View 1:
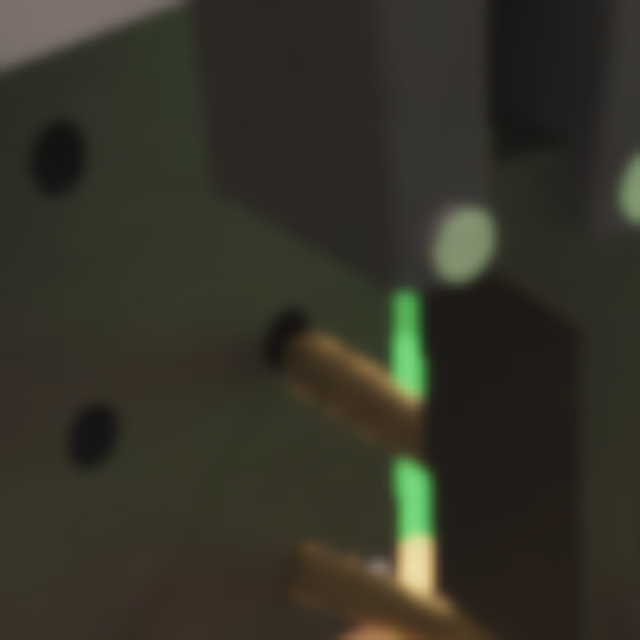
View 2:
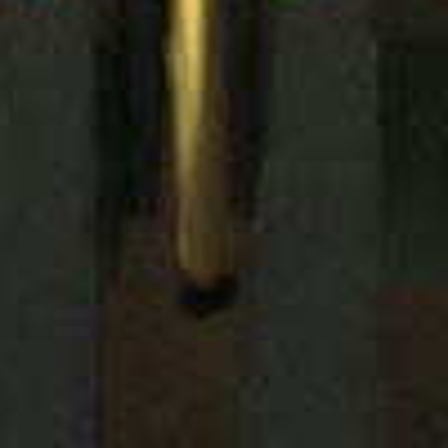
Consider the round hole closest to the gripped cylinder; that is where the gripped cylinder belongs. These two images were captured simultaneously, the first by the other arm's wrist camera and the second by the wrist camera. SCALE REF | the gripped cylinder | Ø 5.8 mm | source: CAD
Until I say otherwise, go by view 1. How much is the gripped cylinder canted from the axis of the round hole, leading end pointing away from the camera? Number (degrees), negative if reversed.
11

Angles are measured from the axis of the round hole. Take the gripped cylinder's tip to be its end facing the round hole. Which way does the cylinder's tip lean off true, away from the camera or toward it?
Away

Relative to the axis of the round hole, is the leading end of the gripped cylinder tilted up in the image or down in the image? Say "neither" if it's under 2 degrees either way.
up

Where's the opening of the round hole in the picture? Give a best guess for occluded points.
x=287, y=339

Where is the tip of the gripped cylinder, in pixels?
x=290, y=351

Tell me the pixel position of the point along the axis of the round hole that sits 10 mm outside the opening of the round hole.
x=362, y=364

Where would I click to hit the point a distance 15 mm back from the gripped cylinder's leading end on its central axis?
x=376, y=406

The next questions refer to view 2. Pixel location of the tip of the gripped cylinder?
x=207, y=279

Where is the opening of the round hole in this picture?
x=207, y=291

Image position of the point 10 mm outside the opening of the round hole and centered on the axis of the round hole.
x=183, y=215

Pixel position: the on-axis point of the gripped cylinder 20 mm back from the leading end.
x=204, y=116

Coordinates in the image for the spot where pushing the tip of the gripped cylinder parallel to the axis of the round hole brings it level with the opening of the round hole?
x=208, y=282

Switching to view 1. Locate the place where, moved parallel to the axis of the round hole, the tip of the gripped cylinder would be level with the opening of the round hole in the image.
x=287, y=350
